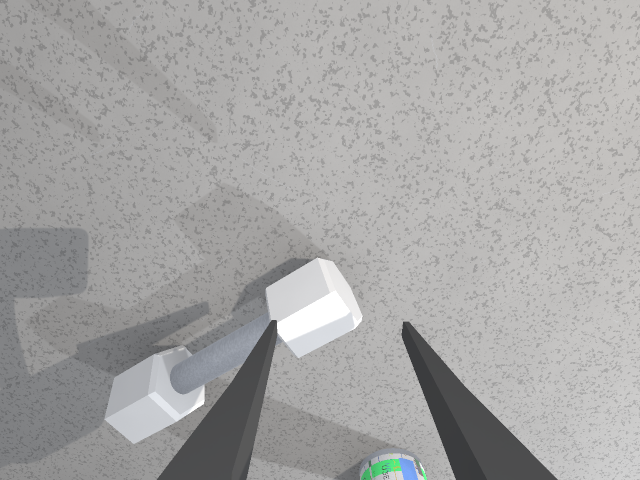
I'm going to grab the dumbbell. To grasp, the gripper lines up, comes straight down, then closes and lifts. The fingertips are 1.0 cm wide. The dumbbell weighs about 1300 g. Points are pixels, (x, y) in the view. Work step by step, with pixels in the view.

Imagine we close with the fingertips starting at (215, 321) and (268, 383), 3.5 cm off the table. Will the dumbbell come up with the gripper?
Way in: clear.
The fingers overlap it by 0.2 cm from their tips.
They meet a corner or a slope.
That's too steep for friction to hold.
Answer: No
